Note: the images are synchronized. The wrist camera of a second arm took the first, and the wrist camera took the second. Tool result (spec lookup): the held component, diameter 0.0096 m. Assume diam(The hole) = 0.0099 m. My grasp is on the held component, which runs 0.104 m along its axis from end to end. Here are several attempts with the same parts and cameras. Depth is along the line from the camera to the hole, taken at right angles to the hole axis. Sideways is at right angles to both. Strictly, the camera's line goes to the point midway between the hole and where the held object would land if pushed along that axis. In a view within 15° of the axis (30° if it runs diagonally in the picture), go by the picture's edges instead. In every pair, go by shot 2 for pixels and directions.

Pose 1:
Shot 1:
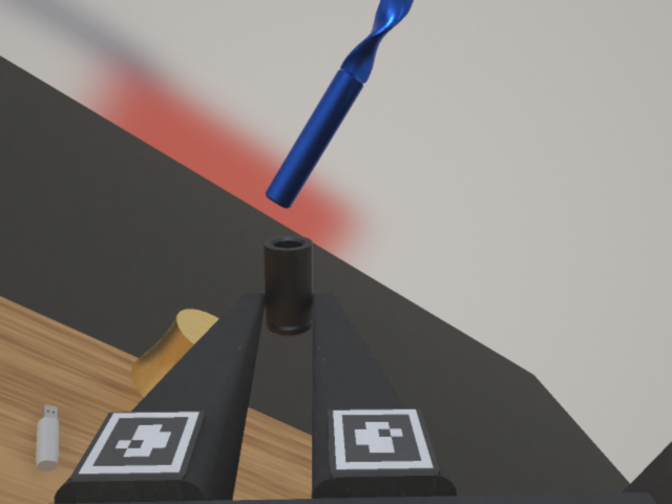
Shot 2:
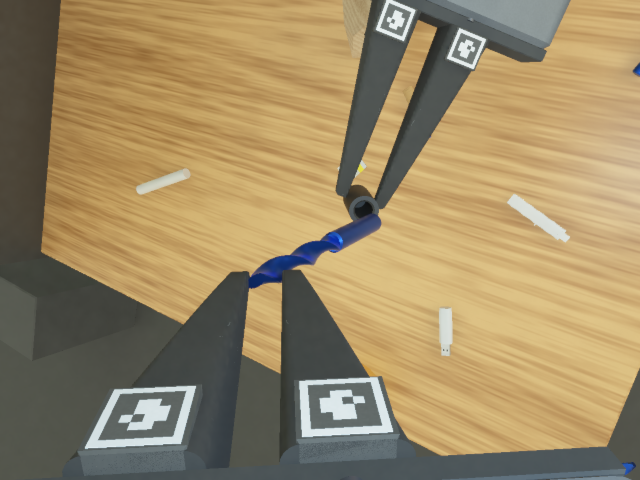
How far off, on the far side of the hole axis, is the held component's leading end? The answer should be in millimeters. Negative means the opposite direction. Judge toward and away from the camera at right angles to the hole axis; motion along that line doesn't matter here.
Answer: 3.8
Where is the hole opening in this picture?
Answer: (364, 210)

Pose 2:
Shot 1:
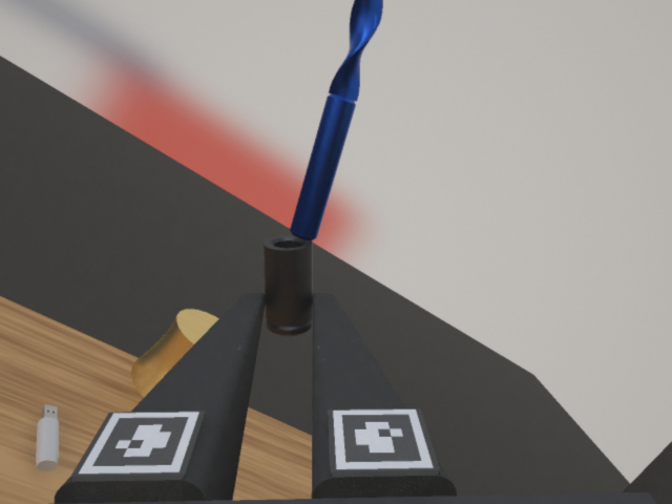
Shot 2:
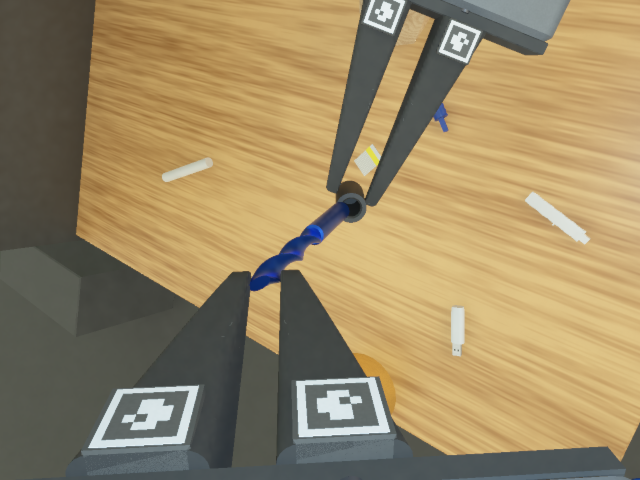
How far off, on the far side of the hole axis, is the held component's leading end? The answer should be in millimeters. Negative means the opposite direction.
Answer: 0.3
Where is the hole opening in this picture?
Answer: (351, 208)

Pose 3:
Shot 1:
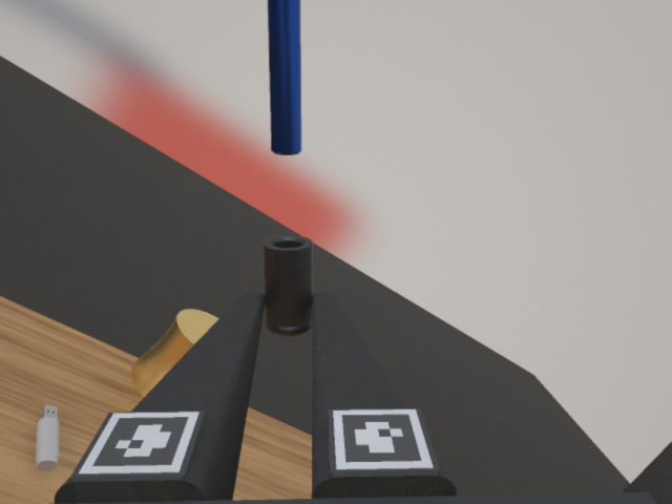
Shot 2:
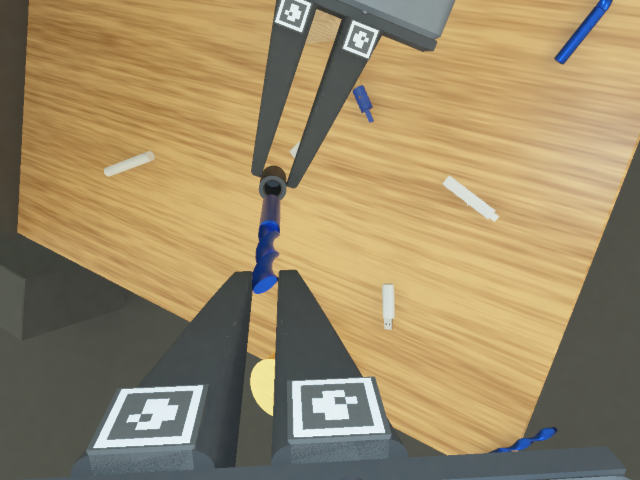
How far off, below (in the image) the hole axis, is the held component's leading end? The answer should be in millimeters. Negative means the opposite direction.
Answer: 0.0
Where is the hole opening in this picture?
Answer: (272, 189)

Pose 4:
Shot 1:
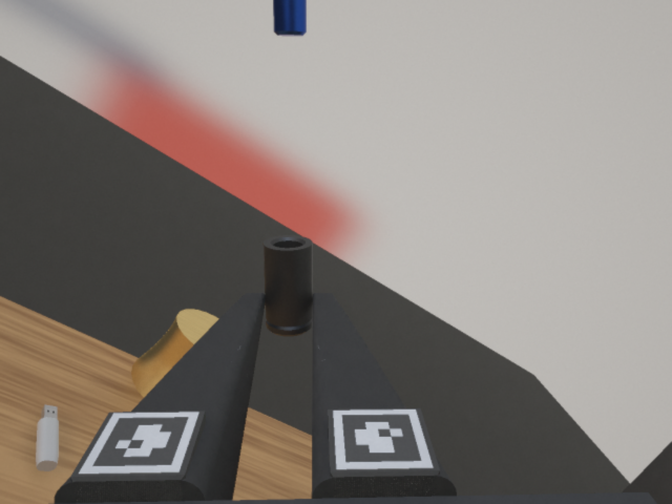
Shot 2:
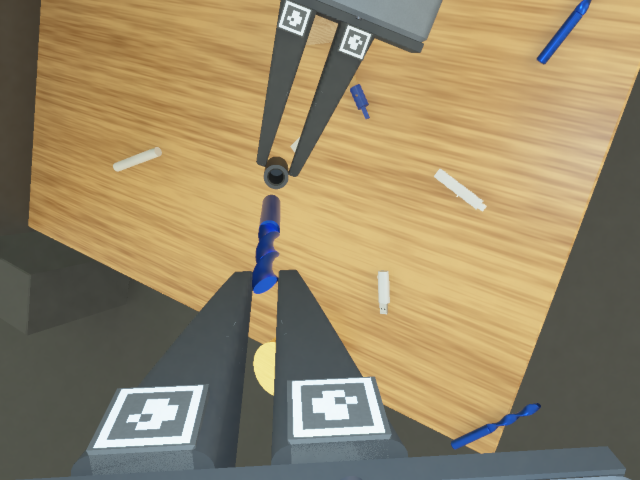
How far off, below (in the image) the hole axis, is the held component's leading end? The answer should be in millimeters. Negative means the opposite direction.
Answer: -0.5
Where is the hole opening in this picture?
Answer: (276, 177)

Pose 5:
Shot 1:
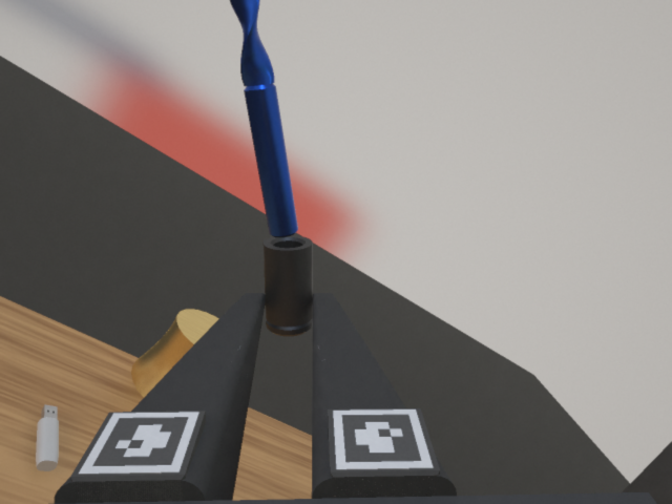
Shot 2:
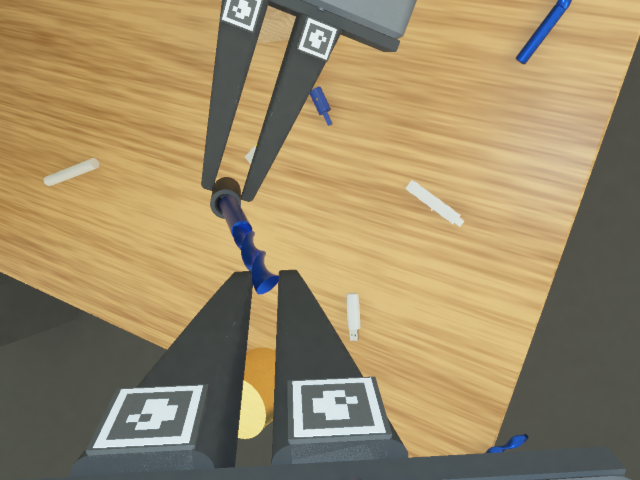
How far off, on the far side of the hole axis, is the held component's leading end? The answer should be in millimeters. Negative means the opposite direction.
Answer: -1.5
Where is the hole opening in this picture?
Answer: (225, 204)

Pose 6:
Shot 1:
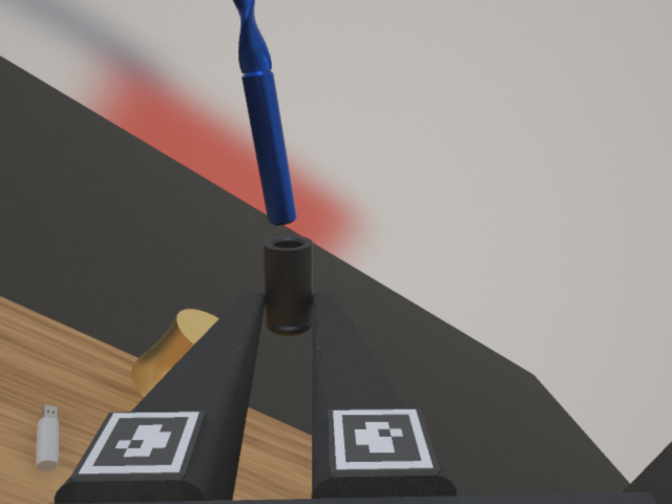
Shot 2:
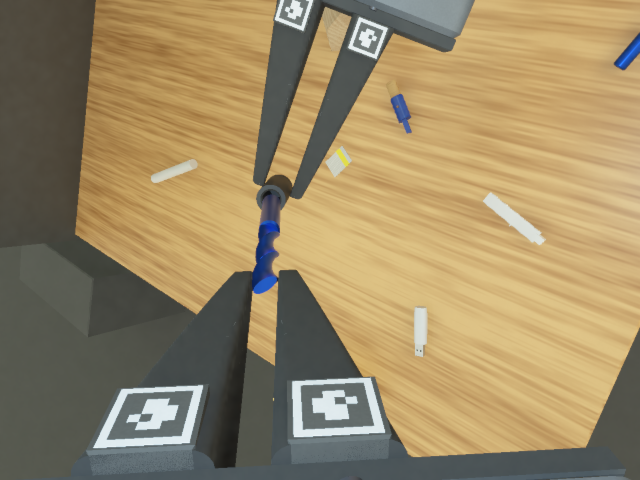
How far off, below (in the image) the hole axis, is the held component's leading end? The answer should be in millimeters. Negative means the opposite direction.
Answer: 0.1
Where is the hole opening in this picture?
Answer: (270, 199)
